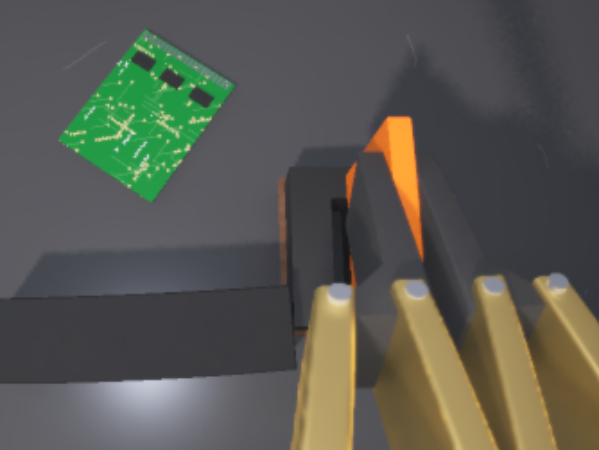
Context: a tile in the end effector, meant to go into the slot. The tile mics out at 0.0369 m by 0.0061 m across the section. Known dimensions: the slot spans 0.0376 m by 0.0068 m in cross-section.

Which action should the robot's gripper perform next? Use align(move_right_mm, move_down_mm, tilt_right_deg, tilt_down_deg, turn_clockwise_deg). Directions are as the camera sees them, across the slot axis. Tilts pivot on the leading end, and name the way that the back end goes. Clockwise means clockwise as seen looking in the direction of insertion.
align(0.3, 0.0, -2, -1, 0)
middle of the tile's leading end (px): [358, 233]
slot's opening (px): [343, 250]
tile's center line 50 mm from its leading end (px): [403, 192]
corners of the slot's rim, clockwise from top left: [331, 198], [350, 198], [355, 303], [336, 303]
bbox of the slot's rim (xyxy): [331, 198, 355, 303]
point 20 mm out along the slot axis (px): [354, 238]
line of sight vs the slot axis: 14 degrees
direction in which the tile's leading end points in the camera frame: [0.01, 0.29, 0.96]
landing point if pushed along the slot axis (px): [342, 250]
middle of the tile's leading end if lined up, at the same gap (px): [359, 232]
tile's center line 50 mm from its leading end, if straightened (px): [397, 190]
